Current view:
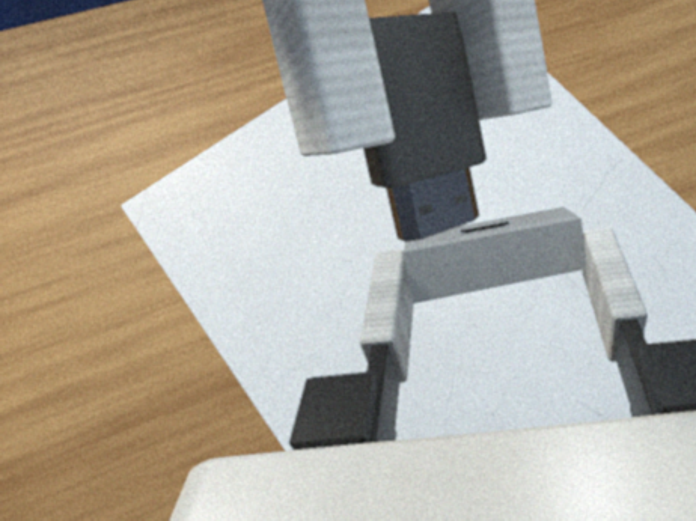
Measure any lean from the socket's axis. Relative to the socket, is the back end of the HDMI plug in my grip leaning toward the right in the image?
No

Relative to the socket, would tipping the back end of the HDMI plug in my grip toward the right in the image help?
Yes

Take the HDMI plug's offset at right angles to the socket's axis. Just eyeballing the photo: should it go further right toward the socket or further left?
It should go further right.

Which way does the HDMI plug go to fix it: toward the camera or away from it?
Away from the camera, 59.6 mm.
